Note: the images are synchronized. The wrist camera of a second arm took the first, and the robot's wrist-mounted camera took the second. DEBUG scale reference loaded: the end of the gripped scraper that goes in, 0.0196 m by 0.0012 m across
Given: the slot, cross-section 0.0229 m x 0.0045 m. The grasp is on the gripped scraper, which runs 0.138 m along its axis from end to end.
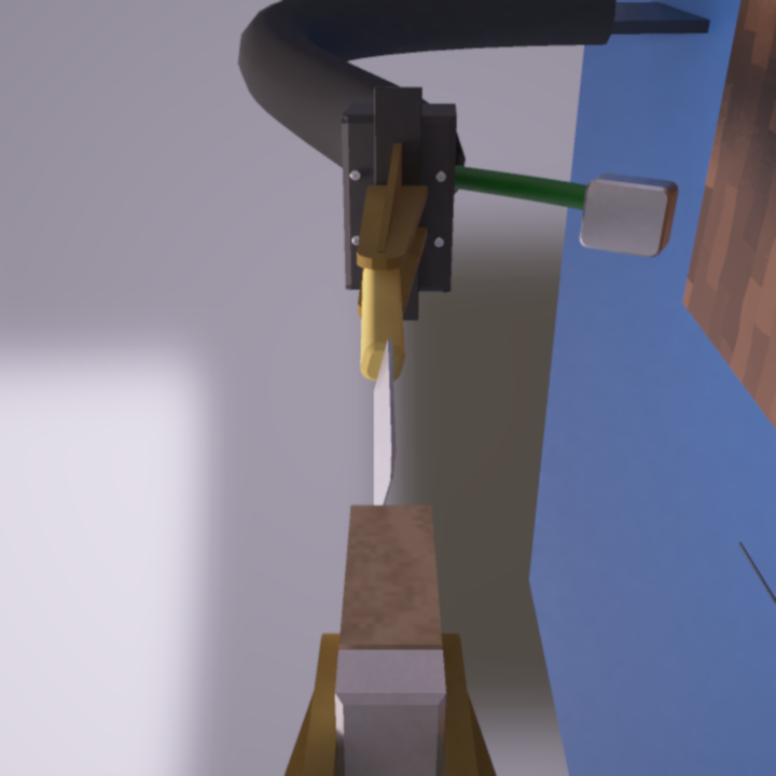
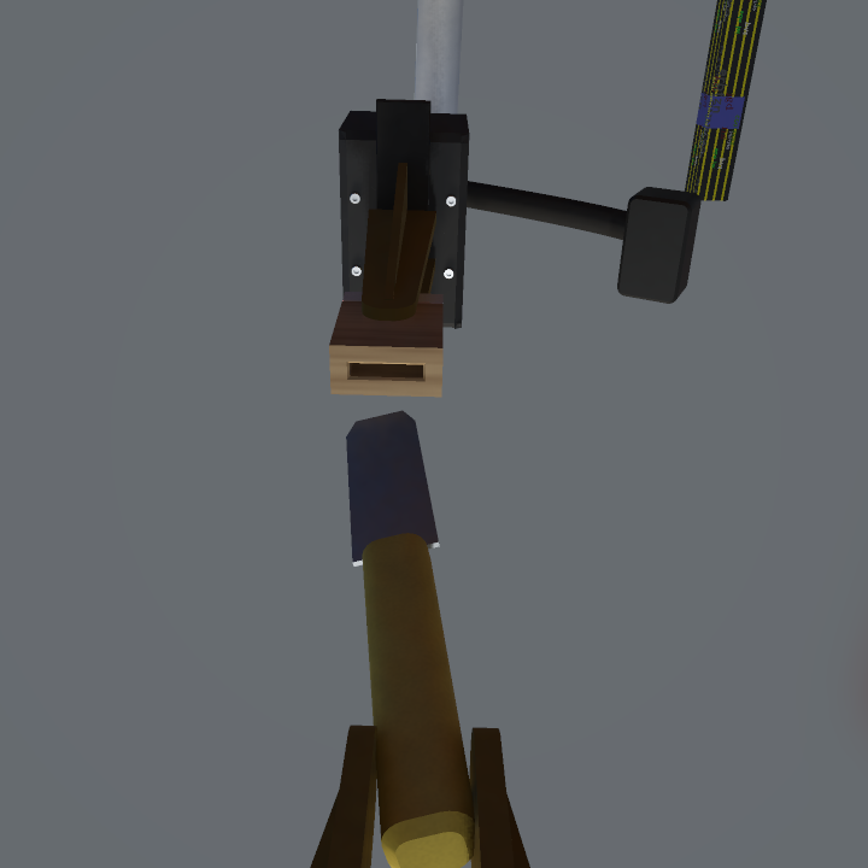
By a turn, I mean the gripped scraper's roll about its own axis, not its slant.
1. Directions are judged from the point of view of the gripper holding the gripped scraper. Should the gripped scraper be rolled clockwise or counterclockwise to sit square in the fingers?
clockwise

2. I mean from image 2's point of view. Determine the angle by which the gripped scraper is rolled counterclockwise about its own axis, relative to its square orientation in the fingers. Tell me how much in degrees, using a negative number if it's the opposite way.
+13
